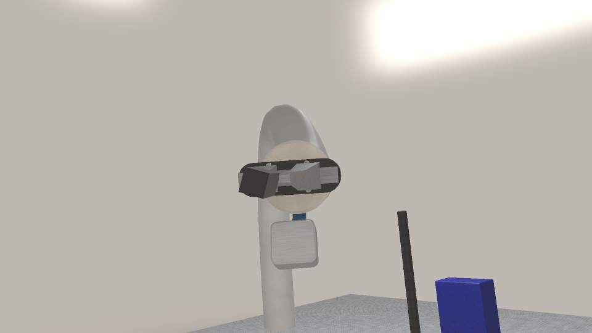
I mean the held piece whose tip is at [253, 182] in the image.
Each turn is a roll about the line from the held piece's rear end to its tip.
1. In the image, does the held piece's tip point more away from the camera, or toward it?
toward
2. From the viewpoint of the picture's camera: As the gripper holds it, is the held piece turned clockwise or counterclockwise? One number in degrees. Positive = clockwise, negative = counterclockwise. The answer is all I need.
18
